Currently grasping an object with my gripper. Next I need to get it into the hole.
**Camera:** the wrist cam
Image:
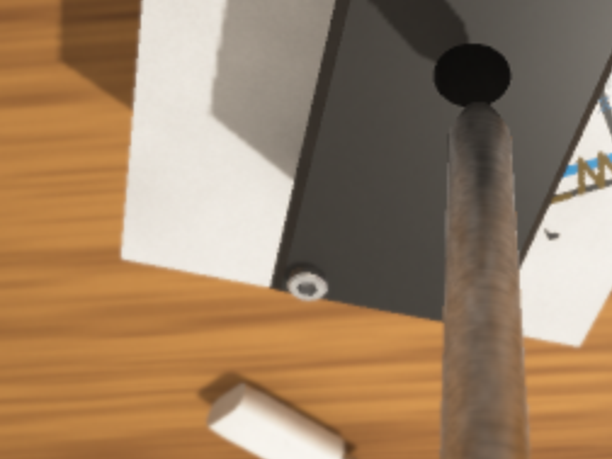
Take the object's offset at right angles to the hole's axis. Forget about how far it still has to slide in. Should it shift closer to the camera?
Yes
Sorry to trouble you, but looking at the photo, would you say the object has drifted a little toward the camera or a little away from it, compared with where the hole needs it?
away
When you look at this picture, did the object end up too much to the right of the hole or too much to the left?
right
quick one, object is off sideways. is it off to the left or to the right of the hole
to the right
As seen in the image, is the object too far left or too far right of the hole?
Too far right
